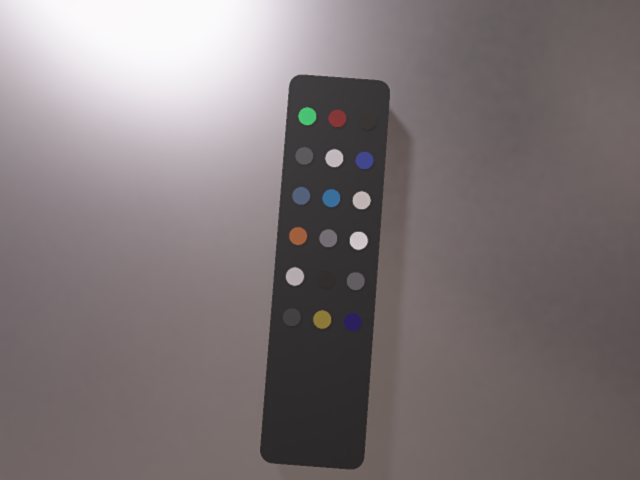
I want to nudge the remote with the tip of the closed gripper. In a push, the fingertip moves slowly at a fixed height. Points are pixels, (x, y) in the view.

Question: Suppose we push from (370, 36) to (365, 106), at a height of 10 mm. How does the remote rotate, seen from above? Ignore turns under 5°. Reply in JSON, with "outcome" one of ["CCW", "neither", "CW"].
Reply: {"outcome": "neither"}
